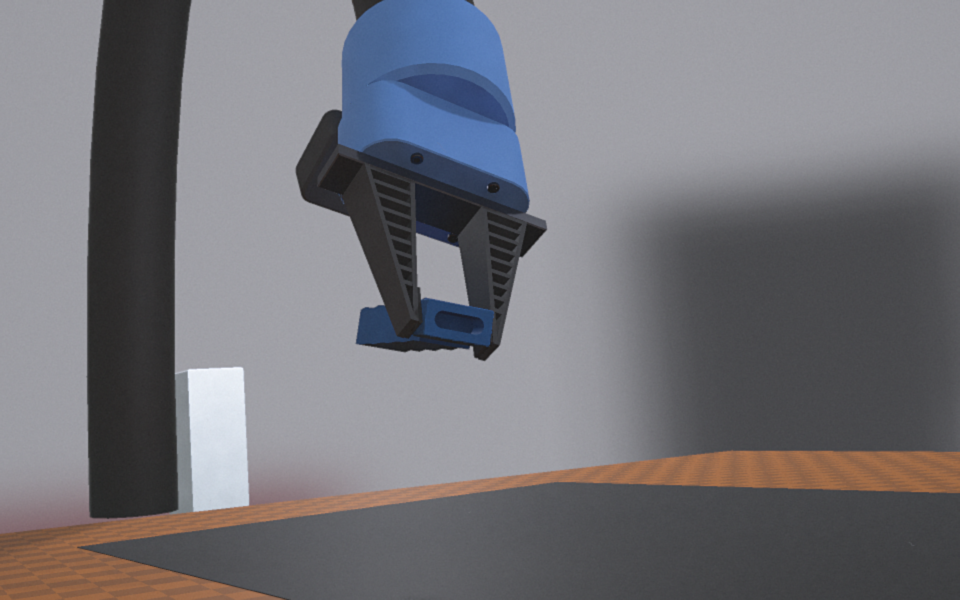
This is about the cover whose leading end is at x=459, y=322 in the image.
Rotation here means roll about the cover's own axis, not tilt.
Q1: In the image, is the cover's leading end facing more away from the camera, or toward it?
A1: Toward
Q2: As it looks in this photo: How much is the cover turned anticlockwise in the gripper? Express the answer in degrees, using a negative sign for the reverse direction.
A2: 5
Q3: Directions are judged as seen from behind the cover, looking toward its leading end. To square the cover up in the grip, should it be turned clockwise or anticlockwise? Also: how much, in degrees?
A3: 5 degrees anticlockwise
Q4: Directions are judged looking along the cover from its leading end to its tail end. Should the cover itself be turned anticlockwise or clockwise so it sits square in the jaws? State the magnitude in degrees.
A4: 5 degrees clockwise
